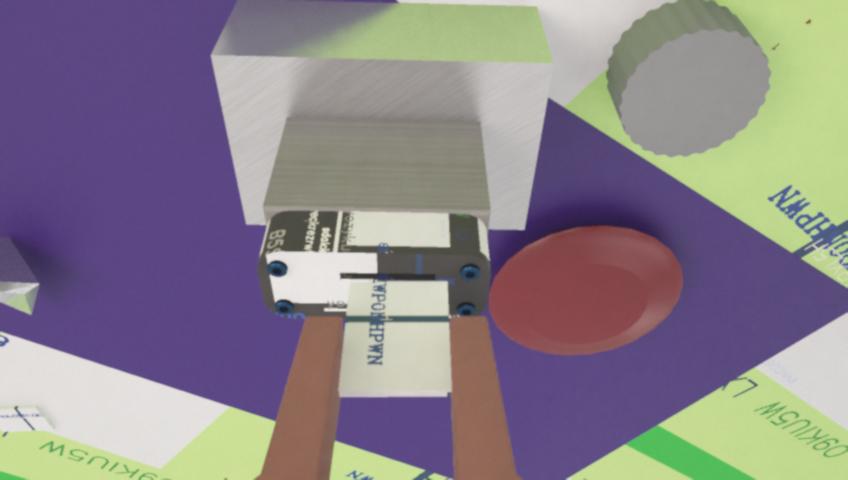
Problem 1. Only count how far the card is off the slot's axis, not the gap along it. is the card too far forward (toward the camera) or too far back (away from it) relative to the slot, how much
too far forward, 4.2 mm
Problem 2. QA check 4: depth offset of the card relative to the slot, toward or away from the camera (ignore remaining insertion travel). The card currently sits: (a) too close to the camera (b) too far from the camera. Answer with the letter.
a
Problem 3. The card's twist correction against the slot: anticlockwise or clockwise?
The twist correction is clockwise.
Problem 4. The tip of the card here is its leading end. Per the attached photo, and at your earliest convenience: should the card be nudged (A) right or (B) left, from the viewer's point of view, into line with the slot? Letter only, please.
B
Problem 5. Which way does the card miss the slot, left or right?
right
